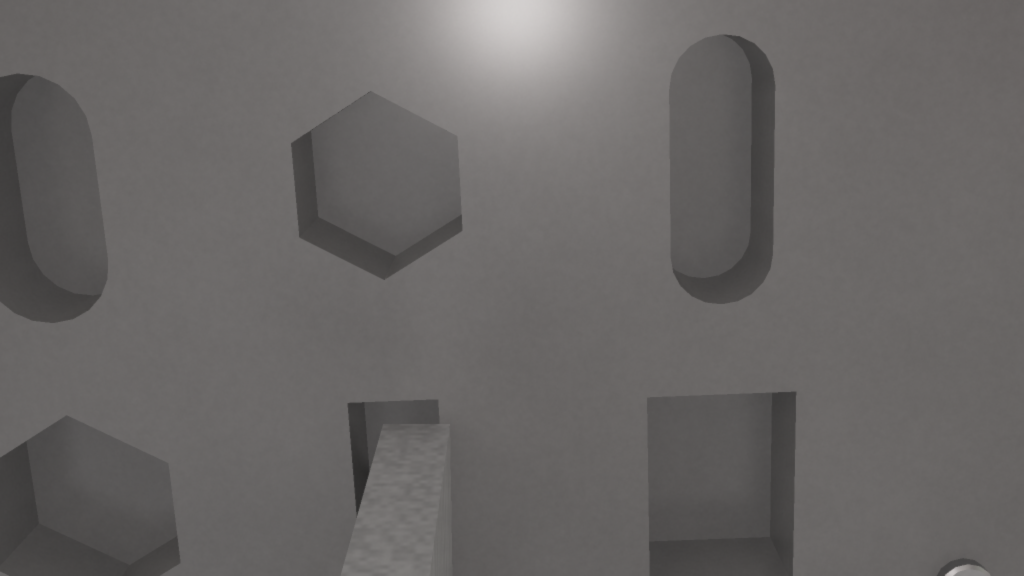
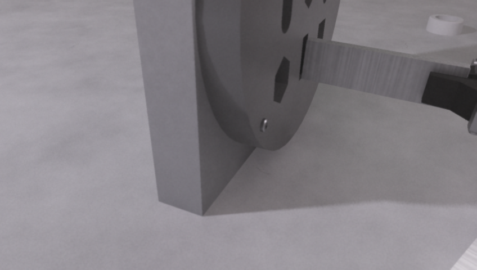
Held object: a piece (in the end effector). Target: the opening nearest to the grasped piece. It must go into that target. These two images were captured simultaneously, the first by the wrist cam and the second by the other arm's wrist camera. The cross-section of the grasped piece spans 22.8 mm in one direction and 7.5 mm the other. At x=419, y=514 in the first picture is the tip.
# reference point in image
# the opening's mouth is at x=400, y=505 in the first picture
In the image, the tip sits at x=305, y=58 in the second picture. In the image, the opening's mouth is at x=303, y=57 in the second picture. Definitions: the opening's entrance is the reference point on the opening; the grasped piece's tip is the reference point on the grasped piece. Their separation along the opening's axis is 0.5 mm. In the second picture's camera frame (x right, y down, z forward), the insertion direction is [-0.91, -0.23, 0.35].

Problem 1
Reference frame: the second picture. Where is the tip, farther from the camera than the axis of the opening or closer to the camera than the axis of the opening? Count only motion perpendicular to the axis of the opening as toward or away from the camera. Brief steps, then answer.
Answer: The second picture: tip at x=305, y=58, opening at x=303, y=57
The first picture: tip at x=419, y=514, opening at x=400, y=505
Let g be the gap along the axis, d the offset away from the second picture's camera, and s the offset downward in the second picture
s ≈ 0.2 mm
In the second picture it looks 1.0 mm out along the axis: 0.97 g + 0.24 d = 1.0
In the first picture it looks 2.4 mm across the axis (right is positive): 1.0 d - 0.07 s = 2.4
Solving: g = 0.4 mm, d = 2.4 mm
Answer: Farther
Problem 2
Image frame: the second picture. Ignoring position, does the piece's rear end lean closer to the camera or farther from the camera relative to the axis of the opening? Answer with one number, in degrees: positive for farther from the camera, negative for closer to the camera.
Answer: +1
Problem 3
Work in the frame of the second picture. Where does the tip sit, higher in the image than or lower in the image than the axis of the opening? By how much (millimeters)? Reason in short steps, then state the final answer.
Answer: Tip at x=305, y=58, opening at x=303, y=57
Gap along the axis ≈ 0.5 mm
Pushed straight in, it lands at x=304, y=57
Its miss has a component of 0.4 px down in the image
Scale that way ≈ 1.79 px/mm
Offset = 0.4 / 1.79 = 0.2 mm
Answer: 0.2 mm lower
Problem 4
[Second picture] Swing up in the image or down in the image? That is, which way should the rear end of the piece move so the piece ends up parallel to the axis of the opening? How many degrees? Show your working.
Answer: Tip at x=305, y=58
50 mm back along its center line: x=396, y=75
If it were straight, that would be at x=396, y=72
The difference has a component of 2.7 px down in the image
At about 1.94 px/mm, that's 2.7 / 1.94 = 1.4 mm
Its rear end leans asin(1.4 / 50) = 2° that way, so its tip points up in the image
Answer: 2° up
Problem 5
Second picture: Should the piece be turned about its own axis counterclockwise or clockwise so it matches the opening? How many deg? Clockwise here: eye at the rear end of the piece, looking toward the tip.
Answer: 2° counterclockwise
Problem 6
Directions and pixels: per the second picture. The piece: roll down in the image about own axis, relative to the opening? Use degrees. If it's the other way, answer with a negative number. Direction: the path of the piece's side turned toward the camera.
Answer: -2
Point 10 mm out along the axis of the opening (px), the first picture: x=391, y=544
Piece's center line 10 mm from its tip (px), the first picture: x=411, y=557
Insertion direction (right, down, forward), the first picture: [0.00, -0.24, 0.97]
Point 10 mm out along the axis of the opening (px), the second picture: x=320, y=60
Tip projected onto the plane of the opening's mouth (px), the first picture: x=419, y=512
